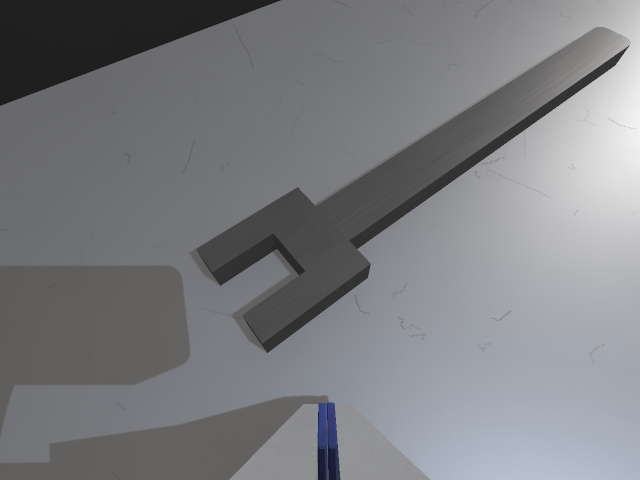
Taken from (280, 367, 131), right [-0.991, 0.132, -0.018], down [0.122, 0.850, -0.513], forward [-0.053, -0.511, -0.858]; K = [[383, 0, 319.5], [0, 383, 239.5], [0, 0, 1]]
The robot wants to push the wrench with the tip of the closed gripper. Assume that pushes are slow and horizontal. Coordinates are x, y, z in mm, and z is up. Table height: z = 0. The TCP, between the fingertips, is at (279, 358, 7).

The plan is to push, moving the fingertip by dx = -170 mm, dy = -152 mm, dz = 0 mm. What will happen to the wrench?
It slides along with almost no turn.
